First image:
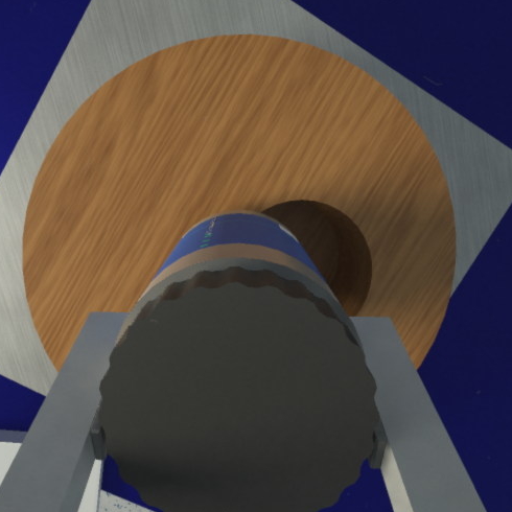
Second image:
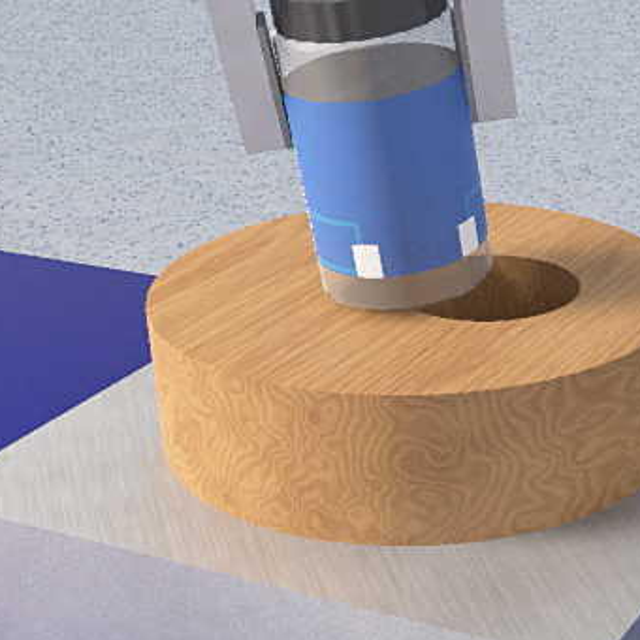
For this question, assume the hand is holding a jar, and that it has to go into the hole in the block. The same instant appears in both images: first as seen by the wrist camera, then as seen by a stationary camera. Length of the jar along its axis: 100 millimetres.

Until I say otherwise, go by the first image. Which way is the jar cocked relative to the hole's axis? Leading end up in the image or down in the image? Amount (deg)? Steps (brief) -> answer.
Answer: Leading end at [238, 278]
50 mm back along its center line: [238, 323]
If it were straight, that would be at [258, 314]
The difference has a component of 9.1 px down in the image
At about 3.25 px/mm, that's 9.1 / 3.25 = 2.8 mm
Its tail end leans asin(2.8 / 50) = 3° that way, so its leading end points up in the image
=> Up, 3°

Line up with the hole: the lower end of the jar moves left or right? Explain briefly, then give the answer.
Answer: Leading end at [238, 278], hole at [299, 274]
Gap along the axis ≈ 4.5 mm
Pushed straight in, it lands at [237, 276]
Its miss has a component of 62.4 px left
Scale that way ≈ 2.38 px/mm
Offset = 62.4 / 2.38 = 26.2 mm
=> Right

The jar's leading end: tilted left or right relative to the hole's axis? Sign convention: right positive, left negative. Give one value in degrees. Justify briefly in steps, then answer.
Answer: Leading end at [238, 278]
50 mm back along its center line: [238, 323]
If it were straight, that would be at [258, 314]
The difference has a component of 19.7 px left
At about 3.34 px/mm, that's 19.7 / 3.34 = 5.9 mm
Its tail end leans asin(5.9 / 50) = 7° that way, so its leading end points right
=> 7
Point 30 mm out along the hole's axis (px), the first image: [320, 291]
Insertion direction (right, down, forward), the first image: [-0.08, -0.16, 0.98]
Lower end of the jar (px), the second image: [408, 277]
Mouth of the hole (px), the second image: [488, 286]
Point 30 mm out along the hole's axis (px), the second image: [485, 200]
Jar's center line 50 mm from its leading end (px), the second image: [383, 133]
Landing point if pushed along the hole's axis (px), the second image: [409, 289]
